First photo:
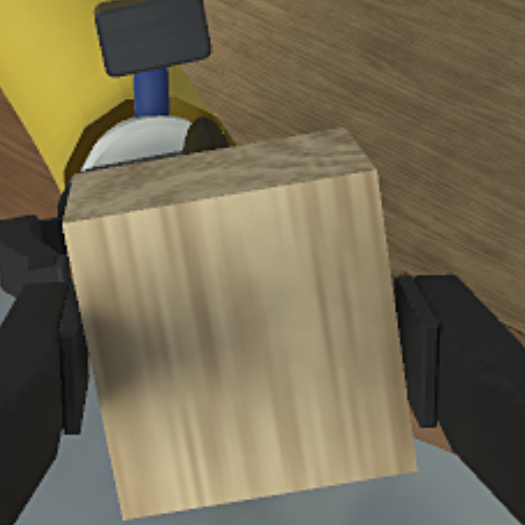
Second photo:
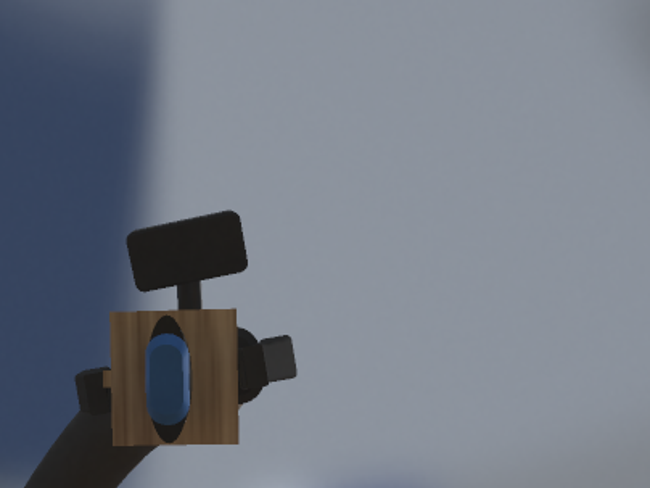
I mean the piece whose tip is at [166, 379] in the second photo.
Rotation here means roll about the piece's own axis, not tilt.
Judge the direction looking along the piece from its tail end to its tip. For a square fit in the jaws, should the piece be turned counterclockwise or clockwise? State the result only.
clockwise
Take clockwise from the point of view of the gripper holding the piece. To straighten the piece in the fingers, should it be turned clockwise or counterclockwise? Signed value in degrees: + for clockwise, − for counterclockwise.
+9
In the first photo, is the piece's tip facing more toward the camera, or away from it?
away
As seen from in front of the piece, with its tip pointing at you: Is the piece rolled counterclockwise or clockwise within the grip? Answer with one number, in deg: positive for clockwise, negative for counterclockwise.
+9
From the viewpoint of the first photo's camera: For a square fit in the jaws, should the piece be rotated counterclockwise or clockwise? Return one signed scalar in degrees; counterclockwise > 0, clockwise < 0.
-9
